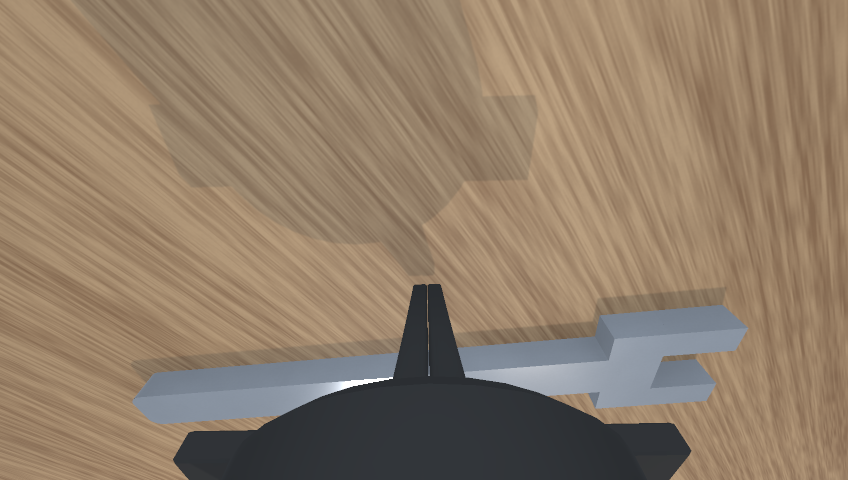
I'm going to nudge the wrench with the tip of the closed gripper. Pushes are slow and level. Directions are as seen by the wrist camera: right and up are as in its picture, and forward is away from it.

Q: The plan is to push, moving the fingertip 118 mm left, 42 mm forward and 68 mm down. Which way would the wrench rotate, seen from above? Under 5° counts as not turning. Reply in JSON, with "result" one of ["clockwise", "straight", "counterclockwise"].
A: {"result": "counterclockwise"}
